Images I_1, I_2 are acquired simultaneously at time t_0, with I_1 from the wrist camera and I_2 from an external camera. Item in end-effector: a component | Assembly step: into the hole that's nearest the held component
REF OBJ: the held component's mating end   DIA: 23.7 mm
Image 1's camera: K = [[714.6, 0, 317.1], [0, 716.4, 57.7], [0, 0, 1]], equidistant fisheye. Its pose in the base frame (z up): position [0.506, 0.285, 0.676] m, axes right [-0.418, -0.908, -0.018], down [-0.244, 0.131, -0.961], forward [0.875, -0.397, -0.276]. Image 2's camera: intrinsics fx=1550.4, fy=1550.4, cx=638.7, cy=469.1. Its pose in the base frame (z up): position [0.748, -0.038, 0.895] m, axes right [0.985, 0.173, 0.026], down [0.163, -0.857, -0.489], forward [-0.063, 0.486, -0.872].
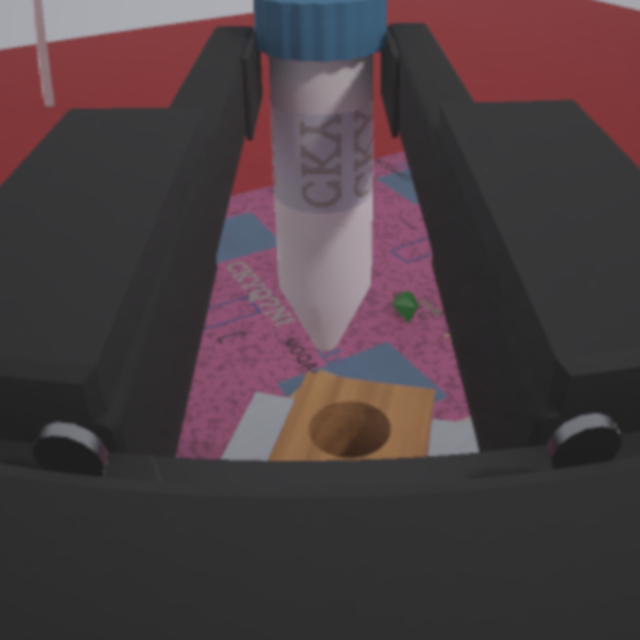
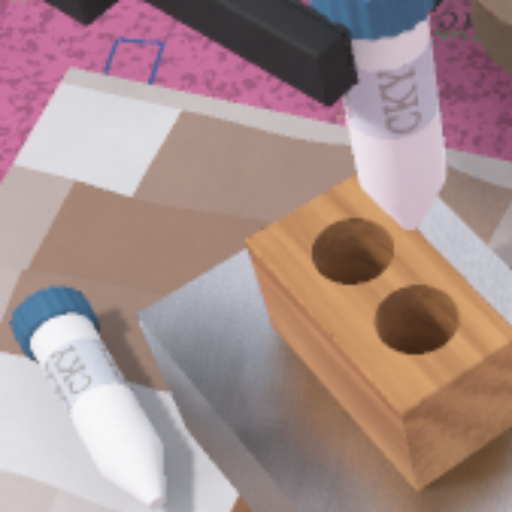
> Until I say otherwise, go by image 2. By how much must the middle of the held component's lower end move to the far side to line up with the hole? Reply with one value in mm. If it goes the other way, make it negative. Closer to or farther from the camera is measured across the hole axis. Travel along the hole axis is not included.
-6.9
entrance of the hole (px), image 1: (349, 428)
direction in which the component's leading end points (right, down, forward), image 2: [-0.03, 0.49, 0.87]
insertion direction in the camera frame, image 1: [0.02, 0.96, 0.28]
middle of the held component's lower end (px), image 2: (410, 221)
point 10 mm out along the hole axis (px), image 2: (413, 299)
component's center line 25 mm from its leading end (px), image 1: (324, 268)
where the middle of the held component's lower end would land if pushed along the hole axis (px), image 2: (423, 299)
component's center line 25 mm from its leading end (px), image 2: (401, 162)
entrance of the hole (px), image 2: (417, 319)
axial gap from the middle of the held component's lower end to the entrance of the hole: 36.9 mm
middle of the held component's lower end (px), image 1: (325, 343)

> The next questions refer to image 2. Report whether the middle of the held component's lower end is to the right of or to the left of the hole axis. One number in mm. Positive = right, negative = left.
2.9

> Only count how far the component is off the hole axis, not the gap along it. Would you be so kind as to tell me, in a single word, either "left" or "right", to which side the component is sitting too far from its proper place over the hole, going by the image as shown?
right
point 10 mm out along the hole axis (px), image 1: (350, 405)
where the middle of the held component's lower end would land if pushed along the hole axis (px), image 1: (327, 435)

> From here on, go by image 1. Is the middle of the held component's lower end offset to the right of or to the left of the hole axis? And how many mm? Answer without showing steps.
6.8 mm left

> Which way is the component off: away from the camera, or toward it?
toward

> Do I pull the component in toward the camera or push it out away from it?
Push it out away from the camera, 3.1 mm.
